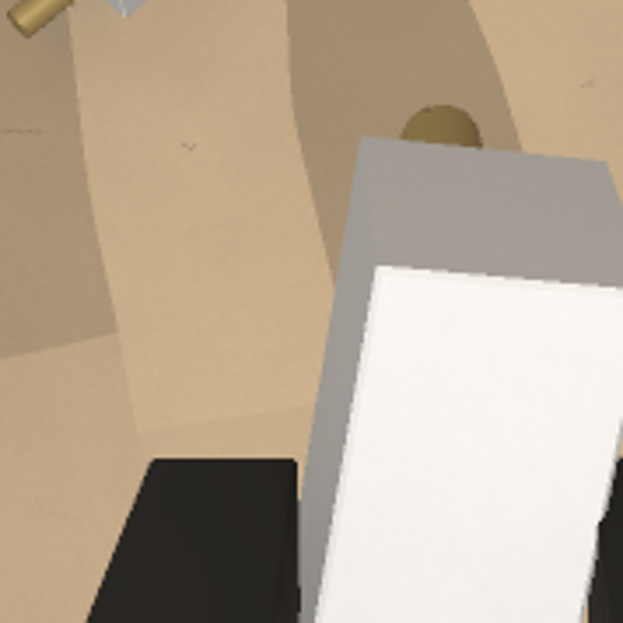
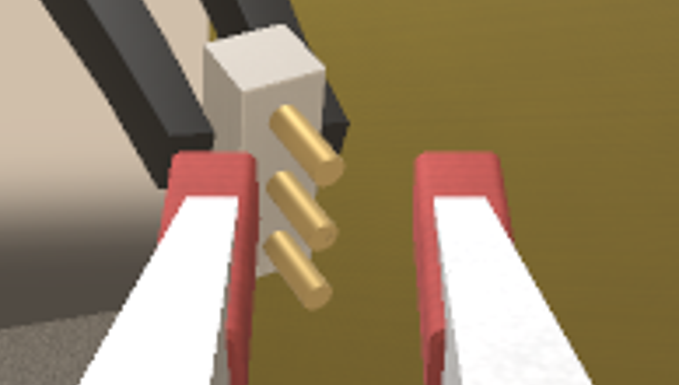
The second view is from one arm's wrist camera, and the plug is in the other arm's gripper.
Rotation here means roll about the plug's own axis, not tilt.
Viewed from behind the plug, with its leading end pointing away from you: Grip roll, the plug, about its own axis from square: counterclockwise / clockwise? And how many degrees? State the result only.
clockwise, 9.5°

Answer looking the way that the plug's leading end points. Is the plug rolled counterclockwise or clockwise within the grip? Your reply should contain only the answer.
clockwise

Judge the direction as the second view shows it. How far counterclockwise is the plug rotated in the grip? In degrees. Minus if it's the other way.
9.5

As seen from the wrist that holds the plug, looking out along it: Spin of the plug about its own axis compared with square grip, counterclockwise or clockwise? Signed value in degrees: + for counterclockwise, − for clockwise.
-9.5
